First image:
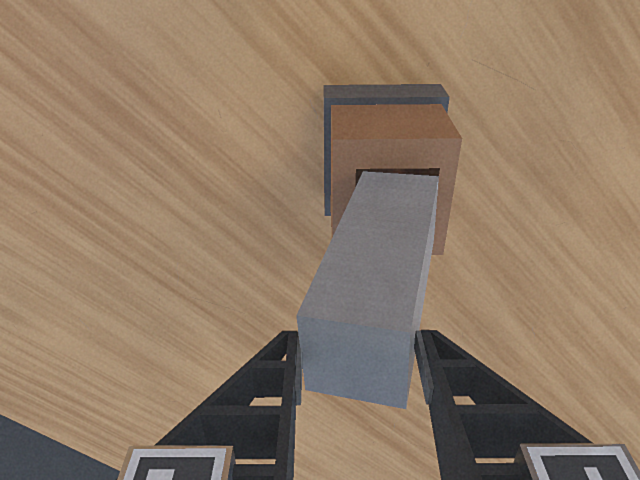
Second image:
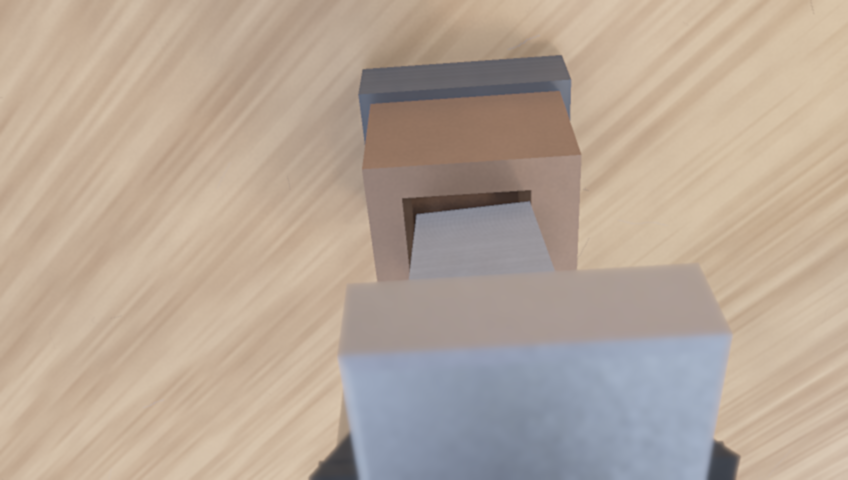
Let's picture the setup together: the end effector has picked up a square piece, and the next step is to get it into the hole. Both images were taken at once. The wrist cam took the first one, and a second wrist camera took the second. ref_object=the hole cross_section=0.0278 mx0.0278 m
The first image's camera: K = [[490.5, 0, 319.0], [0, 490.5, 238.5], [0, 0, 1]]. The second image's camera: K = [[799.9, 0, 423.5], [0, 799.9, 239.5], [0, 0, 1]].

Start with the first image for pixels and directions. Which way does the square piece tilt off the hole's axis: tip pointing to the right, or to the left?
Right
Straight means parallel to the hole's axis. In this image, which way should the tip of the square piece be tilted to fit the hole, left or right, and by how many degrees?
Left, 15.2 degrees
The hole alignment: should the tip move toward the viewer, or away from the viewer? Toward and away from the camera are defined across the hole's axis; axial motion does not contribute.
Away
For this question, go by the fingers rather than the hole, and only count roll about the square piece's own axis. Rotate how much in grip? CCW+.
-3.3°
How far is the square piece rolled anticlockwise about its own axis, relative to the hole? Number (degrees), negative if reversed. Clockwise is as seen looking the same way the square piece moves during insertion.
+3.2
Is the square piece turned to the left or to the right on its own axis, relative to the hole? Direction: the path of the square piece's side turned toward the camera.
Left
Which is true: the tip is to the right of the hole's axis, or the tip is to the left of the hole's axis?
Right
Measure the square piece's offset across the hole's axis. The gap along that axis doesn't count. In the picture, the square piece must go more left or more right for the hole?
More left
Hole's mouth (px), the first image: x=394, y=204
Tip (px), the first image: x=399, y=206
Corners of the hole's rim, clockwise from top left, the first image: x=355, y=168, x=440, y=168, x=430, y=237, x=353, y=238
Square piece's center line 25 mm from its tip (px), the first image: x=386, y=248
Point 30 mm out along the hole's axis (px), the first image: x=407, y=256
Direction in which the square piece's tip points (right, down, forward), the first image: [0.27, -0.55, 0.79]
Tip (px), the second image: x=479, y=261
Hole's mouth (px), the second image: x=469, y=247
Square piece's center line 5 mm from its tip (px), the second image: x=479, y=269
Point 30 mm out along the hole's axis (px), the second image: x=476, y=335
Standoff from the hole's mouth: 4.4 mm
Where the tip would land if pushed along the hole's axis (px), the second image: x=477, y=249
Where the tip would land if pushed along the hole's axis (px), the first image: x=397, y=200
